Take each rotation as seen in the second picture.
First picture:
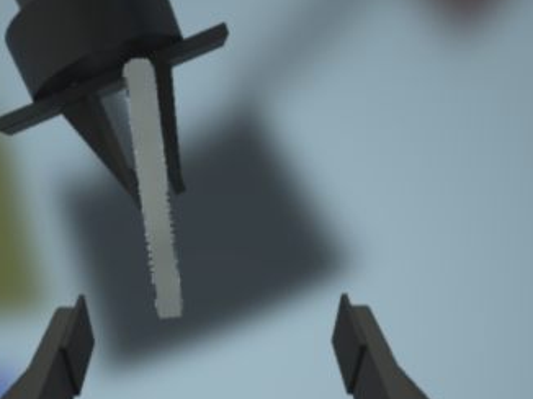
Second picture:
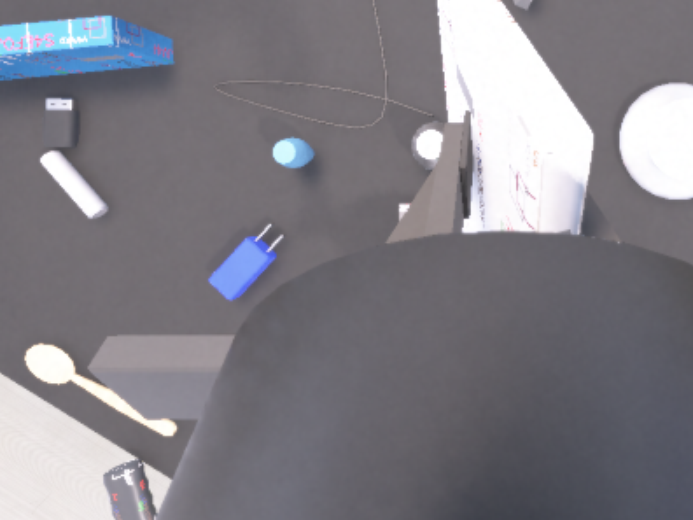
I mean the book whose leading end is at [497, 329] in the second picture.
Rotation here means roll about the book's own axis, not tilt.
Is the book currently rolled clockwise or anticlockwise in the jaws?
Anticlockwise
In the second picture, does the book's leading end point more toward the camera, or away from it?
Away
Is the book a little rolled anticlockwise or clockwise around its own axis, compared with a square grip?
Anticlockwise
